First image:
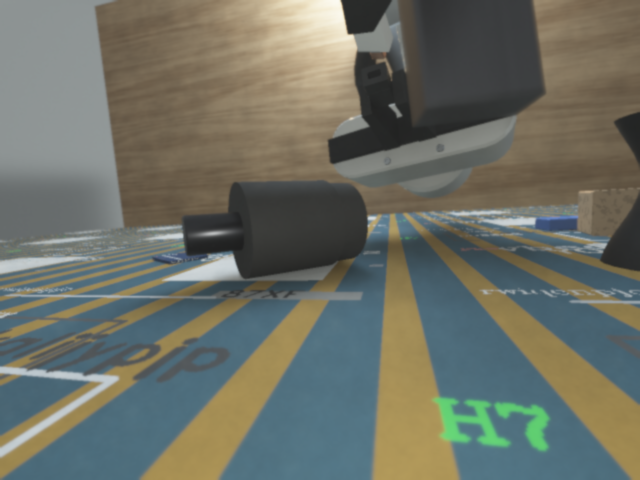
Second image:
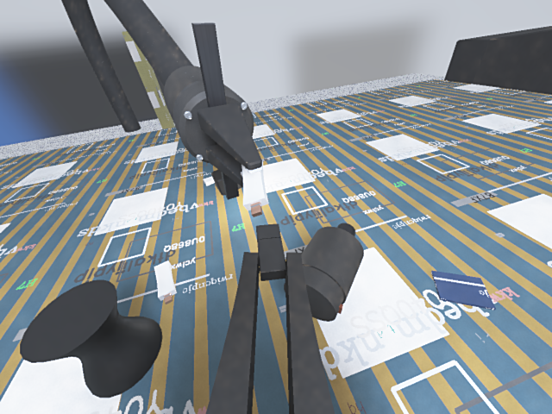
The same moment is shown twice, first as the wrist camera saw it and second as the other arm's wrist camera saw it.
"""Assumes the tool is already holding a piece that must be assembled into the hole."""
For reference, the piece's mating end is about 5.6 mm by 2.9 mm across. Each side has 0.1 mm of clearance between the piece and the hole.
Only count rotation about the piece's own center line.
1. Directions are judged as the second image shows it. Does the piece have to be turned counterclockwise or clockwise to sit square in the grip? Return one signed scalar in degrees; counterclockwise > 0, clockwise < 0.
-22.2

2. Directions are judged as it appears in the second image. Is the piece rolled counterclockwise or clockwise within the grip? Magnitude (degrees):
22.2 degrees counterclockwise
